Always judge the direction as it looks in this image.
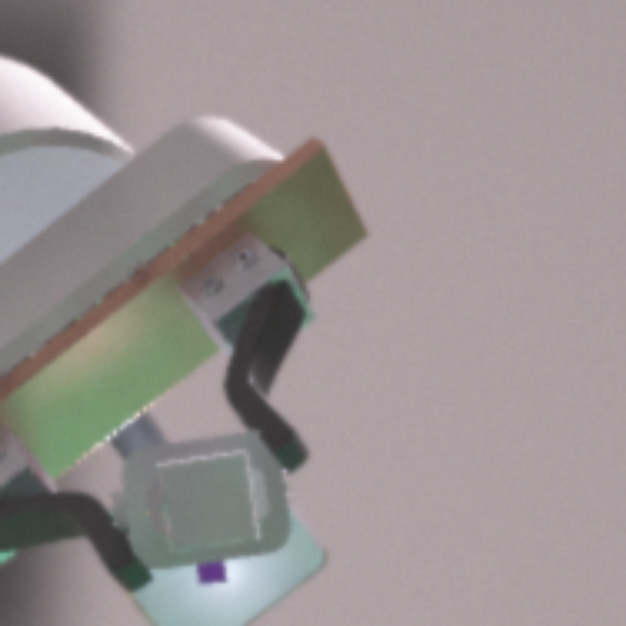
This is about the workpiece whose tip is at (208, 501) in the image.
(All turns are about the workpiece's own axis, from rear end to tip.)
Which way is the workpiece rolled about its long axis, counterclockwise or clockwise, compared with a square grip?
clockwise

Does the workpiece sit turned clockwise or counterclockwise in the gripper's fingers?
clockwise
